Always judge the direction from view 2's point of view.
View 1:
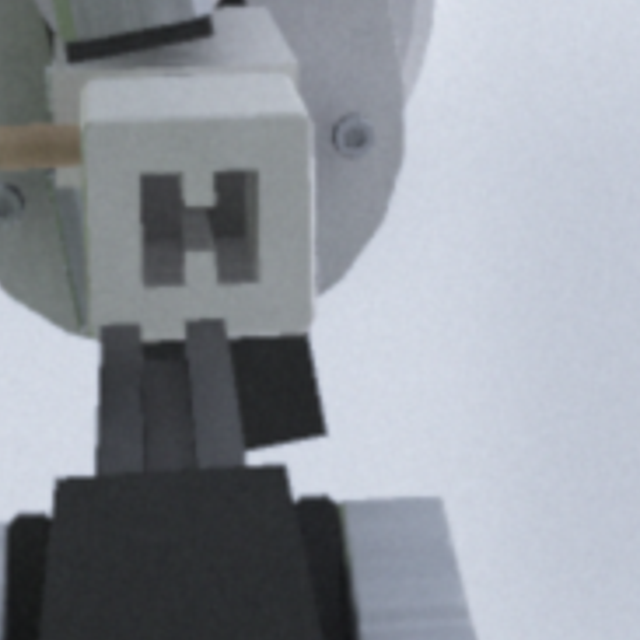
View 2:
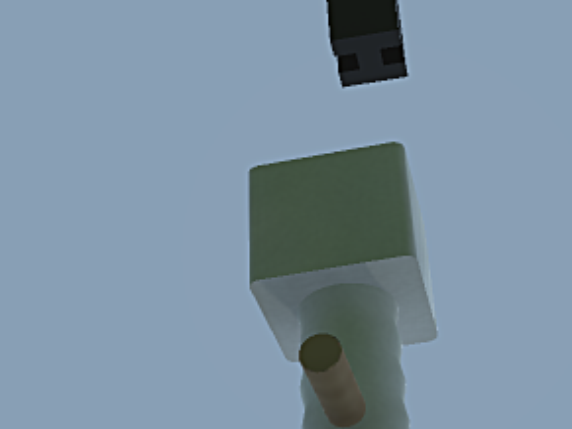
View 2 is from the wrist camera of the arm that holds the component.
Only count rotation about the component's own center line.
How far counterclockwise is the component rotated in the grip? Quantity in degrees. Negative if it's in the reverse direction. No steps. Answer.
10
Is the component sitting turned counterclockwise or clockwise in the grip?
Counterclockwise
